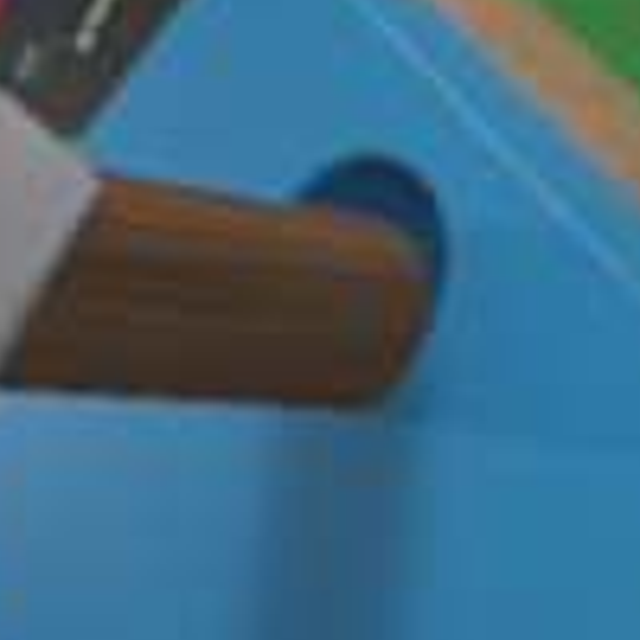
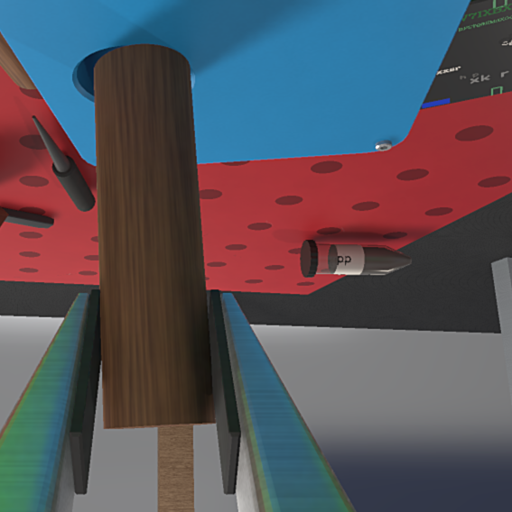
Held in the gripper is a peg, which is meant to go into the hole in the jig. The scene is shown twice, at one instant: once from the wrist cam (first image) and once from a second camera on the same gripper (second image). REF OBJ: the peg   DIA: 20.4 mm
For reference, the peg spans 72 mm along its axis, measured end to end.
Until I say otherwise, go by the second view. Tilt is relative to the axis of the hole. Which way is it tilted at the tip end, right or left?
left
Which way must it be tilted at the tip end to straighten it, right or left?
right
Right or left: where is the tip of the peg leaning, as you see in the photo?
left
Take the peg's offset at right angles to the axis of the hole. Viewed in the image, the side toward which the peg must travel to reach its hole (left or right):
Left
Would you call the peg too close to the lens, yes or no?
Yes
